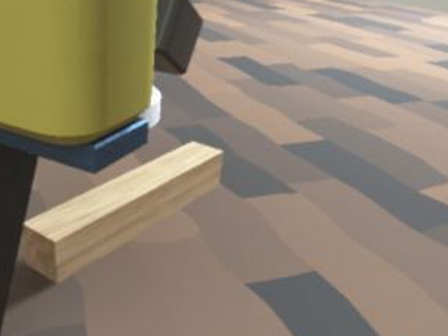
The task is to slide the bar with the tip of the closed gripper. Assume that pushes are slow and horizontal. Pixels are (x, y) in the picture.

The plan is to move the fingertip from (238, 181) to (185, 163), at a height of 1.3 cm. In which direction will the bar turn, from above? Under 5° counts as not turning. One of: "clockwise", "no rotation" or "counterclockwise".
counterclockwise
